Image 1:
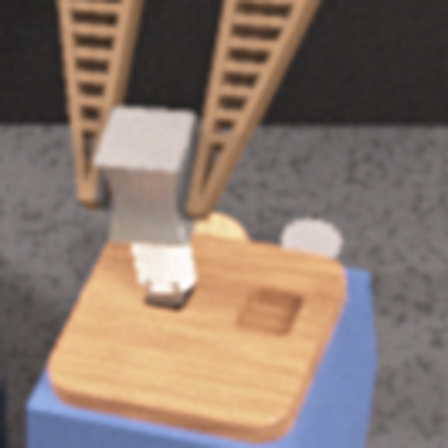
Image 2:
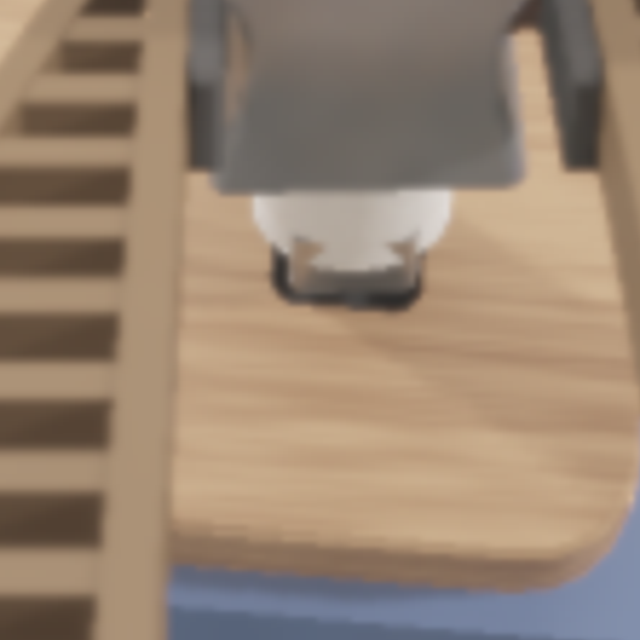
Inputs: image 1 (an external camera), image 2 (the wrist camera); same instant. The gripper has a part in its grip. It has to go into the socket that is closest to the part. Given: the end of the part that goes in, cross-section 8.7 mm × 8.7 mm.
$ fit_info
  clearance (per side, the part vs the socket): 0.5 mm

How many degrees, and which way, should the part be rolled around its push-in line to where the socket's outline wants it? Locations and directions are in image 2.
6° clockwise.
